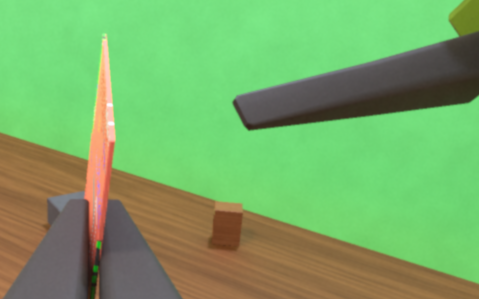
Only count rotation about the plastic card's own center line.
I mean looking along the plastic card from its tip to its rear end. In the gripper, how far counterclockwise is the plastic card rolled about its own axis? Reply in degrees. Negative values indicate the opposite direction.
5.5
